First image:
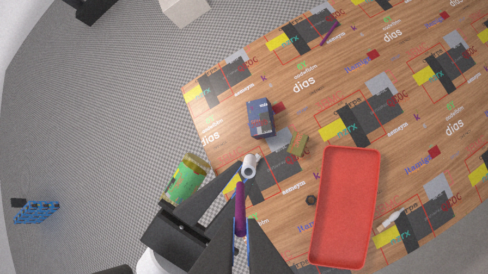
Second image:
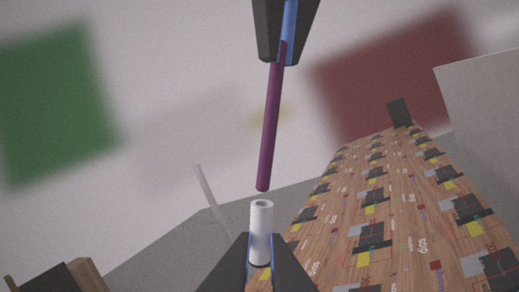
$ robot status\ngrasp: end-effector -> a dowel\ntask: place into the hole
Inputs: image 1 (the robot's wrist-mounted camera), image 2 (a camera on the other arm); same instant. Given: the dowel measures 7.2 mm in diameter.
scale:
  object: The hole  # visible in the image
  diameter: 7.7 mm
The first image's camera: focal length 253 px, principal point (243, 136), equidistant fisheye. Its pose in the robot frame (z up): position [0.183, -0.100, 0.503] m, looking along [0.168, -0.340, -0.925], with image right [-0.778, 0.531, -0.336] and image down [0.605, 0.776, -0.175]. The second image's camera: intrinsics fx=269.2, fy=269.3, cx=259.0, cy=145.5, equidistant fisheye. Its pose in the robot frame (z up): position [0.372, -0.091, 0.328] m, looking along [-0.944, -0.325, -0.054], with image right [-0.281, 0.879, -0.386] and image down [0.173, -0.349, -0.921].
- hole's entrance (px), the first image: (248, 171)
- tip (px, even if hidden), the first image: (240, 184)
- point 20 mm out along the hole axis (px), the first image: (247, 179)
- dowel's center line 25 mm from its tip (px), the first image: (240, 196)
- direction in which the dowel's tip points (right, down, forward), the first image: [-0.02, -0.20, 0.98]
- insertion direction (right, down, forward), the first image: [0.07, -0.19, 0.98]
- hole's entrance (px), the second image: (262, 203)
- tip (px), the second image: (261, 190)
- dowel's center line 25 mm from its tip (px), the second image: (268, 142)
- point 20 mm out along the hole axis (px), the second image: (263, 169)
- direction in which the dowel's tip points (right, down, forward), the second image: [-0.12, 0.98, 0.16]
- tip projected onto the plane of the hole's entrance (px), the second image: (260, 210)
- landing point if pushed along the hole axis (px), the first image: (241, 179)

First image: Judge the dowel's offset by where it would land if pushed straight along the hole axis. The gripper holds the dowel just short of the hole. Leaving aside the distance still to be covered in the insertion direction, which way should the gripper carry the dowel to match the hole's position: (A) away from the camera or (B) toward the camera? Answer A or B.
B

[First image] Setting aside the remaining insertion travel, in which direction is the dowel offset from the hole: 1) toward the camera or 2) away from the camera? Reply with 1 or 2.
2

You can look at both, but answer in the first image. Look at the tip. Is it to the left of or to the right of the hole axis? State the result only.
left

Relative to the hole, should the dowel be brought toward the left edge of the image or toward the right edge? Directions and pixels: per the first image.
It should be brought toward the right edge.
